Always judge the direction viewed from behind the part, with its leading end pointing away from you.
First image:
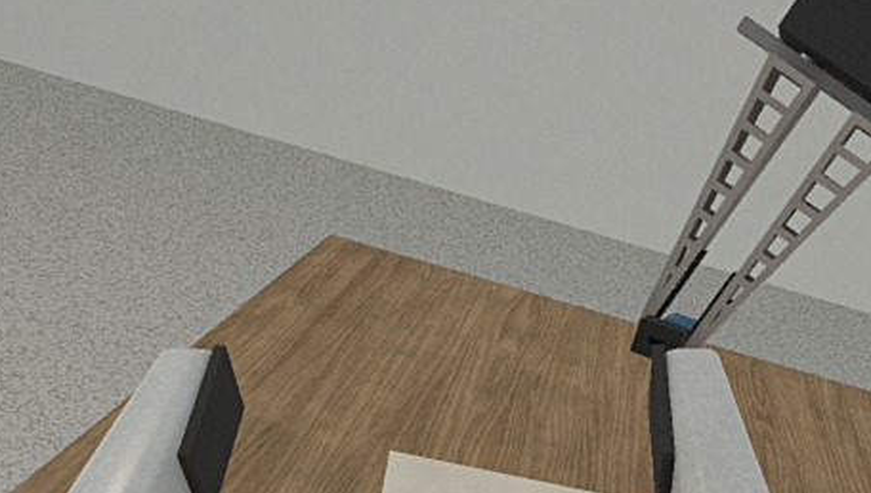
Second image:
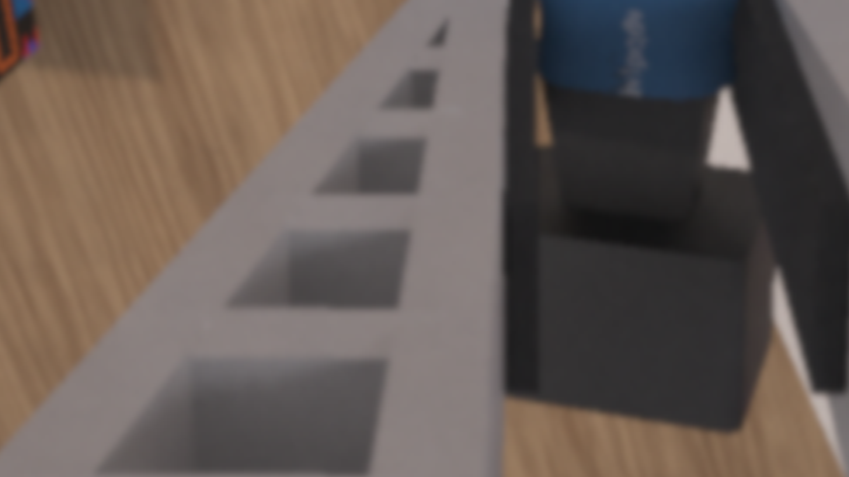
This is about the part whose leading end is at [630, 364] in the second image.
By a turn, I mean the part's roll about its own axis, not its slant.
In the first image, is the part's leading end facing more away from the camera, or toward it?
Toward
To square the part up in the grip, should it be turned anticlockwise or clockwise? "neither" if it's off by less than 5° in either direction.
Anticlockwise
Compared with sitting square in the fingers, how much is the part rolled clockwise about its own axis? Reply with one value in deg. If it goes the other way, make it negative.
+16.4
